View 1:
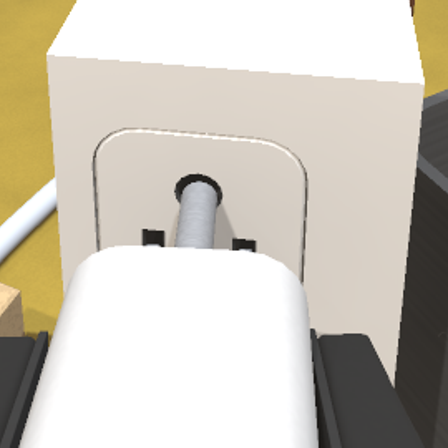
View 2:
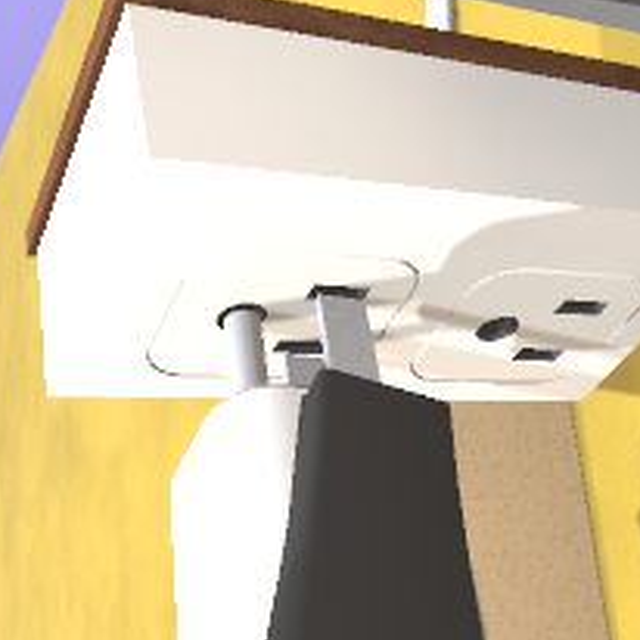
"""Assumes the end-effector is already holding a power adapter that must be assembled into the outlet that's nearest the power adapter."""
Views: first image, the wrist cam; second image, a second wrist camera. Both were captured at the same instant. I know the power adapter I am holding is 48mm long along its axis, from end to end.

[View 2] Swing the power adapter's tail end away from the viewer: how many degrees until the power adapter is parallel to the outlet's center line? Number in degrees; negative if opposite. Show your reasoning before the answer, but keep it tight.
If it were straight, the power adapter would be seen about 59° from end-on
It's seen about 52° from end-on
Its tail end leans 59 - 52 = 7° toward the viewer, so its leading end points away from the viewer
Answer: 7
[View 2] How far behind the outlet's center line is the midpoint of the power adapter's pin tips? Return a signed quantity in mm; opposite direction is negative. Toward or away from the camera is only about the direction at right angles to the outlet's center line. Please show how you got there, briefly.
View 2: leading end at [285, 324], outlet at [284, 319]
View 1: leading end at [199, 232], outlet at [198, 228]
Let g be the gap along the axis, d the offset away from view 2's camera, and s the offset to the right in view 2
s ≈ 0.0 mm
In view 2 it looks 0.6 mm out along the axis: 0.85 g + 0.53 d = 0.6
In view 1 it looks 0.2 mm across the axis (right is positive): -0.81 d + 0.59 s = 0.2
Solving: g = 0.9 mm, d = -0.2 mm
Answer: -0.2
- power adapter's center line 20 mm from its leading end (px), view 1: [186, 354]
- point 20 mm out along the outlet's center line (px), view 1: [173, 359]
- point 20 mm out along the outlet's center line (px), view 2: [313, 458]
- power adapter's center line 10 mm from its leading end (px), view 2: [294, 388]
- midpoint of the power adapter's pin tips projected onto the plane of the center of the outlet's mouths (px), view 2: [283, 318]
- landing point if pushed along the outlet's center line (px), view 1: [200, 227]
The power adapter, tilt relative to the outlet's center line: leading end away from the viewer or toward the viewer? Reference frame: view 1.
away
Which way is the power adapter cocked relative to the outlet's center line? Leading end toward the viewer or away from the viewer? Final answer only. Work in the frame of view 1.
away
